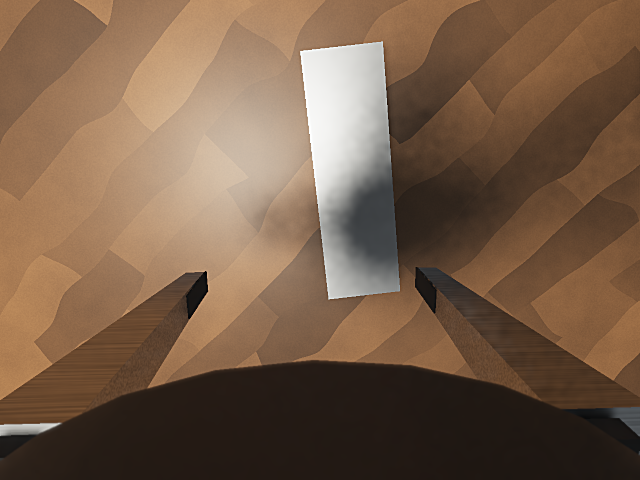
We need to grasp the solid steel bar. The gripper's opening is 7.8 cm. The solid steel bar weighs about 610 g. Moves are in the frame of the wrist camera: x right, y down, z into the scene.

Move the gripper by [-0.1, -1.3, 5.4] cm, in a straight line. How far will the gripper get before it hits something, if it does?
All the way

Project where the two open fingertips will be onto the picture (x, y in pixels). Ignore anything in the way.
[233, 244] and [388, 241]

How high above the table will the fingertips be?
3.5 cm

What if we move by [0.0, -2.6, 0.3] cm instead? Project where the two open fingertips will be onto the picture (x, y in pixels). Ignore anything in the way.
[208, 211] and [412, 207]

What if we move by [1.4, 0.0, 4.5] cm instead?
[262, 271] and [422, 268]

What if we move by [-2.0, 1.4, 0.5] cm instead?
[159, 317] and [361, 312]

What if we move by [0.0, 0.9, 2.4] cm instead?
[222, 295] and [402, 291]

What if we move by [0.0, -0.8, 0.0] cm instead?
[207, 260] and [415, 256]

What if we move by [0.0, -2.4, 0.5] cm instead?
[211, 217] and [412, 214]

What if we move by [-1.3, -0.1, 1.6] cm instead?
[187, 275] and [375, 272]
